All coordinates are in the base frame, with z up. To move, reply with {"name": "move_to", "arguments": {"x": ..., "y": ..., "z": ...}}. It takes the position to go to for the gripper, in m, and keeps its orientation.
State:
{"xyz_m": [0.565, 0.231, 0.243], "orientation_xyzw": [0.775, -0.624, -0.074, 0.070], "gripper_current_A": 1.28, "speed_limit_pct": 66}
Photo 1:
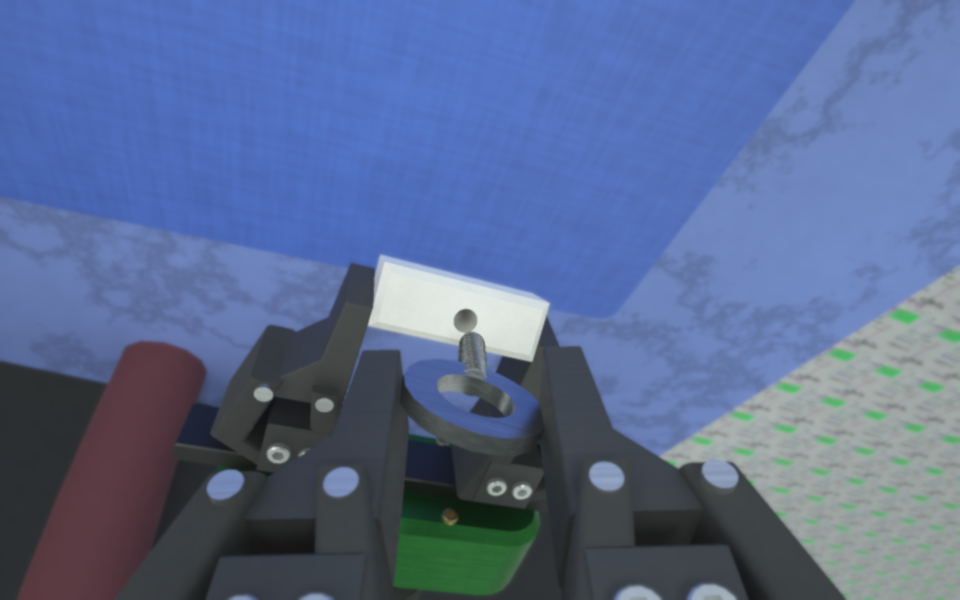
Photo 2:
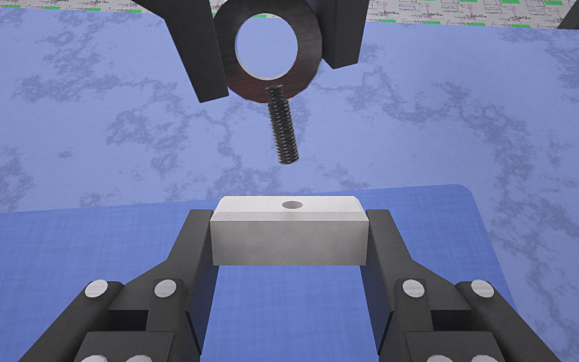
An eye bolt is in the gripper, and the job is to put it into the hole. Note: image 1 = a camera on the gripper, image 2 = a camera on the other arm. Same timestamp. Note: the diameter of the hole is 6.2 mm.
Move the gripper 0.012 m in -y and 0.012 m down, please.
{"name": "move_to", "arguments": {"x": 0.565, "y": 0.219, "z": 0.231}}
